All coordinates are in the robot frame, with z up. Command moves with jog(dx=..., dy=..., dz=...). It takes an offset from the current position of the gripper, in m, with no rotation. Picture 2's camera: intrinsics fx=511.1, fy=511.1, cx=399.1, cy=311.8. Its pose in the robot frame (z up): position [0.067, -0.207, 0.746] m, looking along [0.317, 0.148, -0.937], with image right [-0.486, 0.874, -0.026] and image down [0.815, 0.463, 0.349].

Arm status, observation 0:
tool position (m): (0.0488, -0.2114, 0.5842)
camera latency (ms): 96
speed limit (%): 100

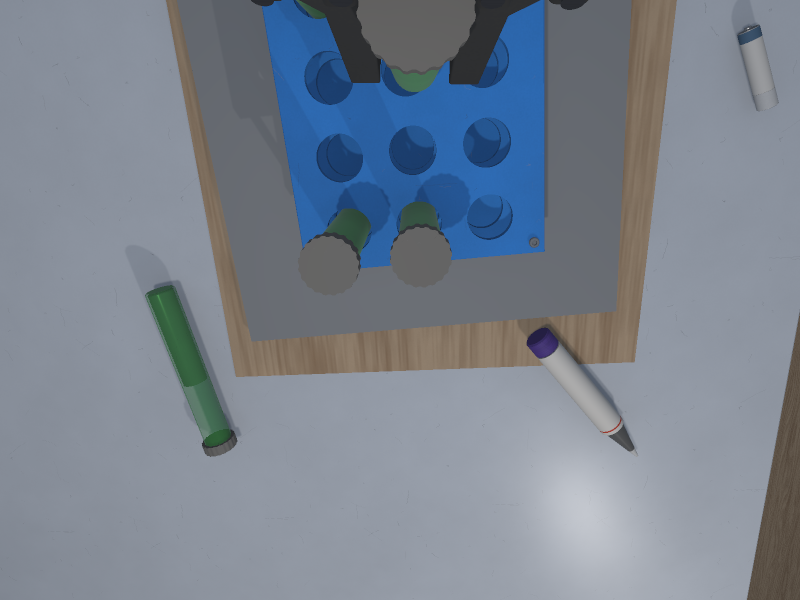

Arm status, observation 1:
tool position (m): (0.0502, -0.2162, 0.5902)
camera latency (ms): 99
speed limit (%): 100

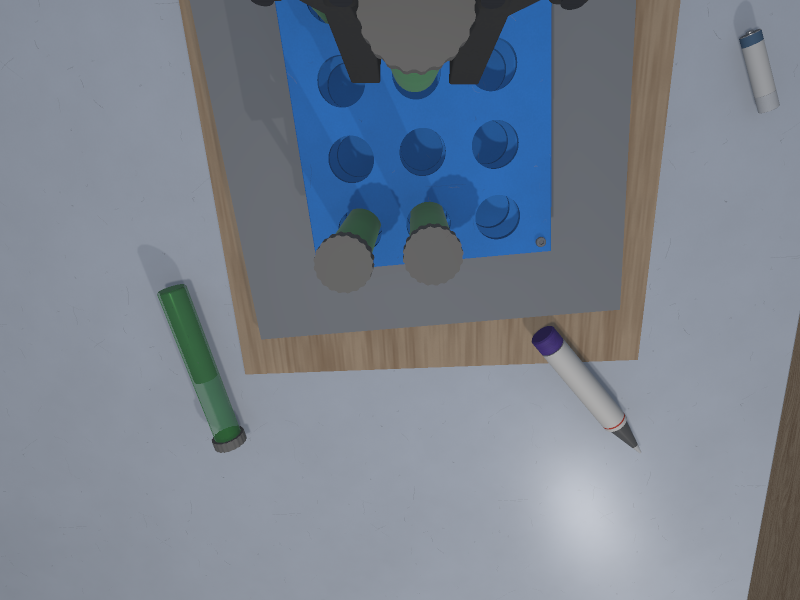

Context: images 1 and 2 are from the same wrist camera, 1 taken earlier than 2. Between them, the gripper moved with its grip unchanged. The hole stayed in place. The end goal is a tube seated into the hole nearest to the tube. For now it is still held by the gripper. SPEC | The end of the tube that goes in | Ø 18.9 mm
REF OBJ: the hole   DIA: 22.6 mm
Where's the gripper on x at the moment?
0.0502 m

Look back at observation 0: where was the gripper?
(0.0488, -0.2114, 0.5842)

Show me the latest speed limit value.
100%

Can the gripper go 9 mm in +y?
jog(dx=0.0000, dy=0.0090, dz=0.0000)
